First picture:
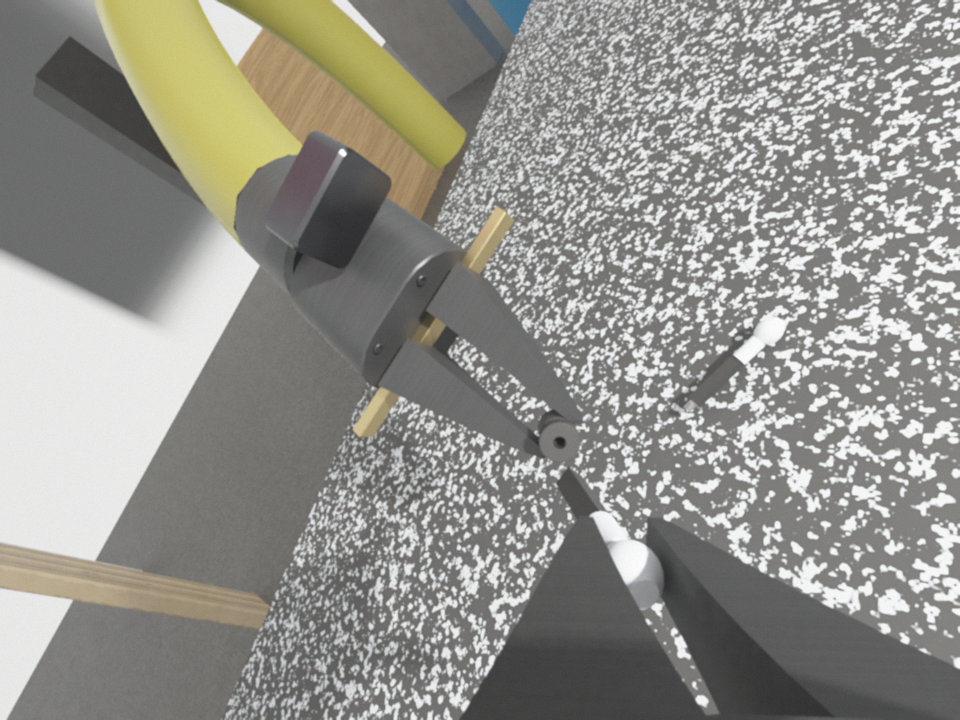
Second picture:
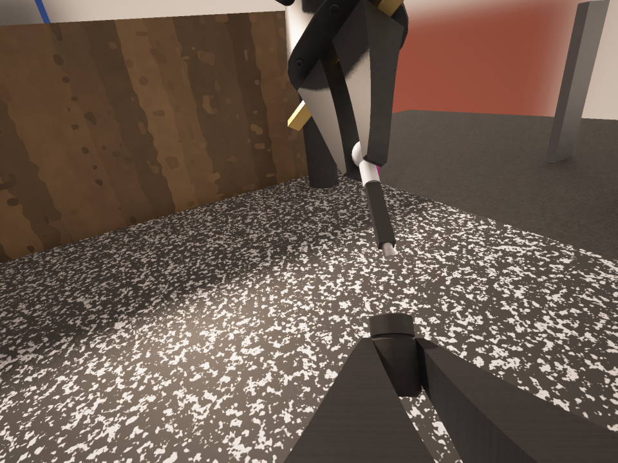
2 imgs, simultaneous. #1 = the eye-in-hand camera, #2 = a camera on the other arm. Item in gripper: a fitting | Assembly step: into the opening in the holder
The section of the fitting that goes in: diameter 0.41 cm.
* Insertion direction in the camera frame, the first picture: [0.10, -0.12, 0.99]
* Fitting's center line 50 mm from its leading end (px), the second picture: [366, 163]
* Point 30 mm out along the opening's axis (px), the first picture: [565, 472]
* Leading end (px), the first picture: [564, 473]
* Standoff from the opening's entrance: 0.0226 m
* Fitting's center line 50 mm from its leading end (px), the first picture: [619, 557]
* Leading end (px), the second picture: [389, 257]
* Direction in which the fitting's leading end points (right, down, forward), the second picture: [0.07, 0.82, -0.57]
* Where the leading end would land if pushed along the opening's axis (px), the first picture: [560, 451]
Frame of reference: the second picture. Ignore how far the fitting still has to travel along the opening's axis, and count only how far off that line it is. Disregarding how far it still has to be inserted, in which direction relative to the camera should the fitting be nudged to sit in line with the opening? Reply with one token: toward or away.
toward
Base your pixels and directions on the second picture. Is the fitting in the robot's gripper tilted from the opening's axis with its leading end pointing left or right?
Right
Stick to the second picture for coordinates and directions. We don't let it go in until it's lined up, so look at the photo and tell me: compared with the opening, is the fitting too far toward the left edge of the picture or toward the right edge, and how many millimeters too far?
Toward the right edge, 1.8 mm
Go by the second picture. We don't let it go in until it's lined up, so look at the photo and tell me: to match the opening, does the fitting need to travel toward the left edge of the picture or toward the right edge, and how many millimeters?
Toward the left edge, 1.8 mm
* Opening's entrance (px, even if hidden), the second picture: [390, 317]
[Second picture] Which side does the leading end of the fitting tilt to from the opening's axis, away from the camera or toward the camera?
Toward
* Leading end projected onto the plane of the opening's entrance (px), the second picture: [396, 318]
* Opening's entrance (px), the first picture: [559, 443]
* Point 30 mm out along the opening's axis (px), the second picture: [382, 237]
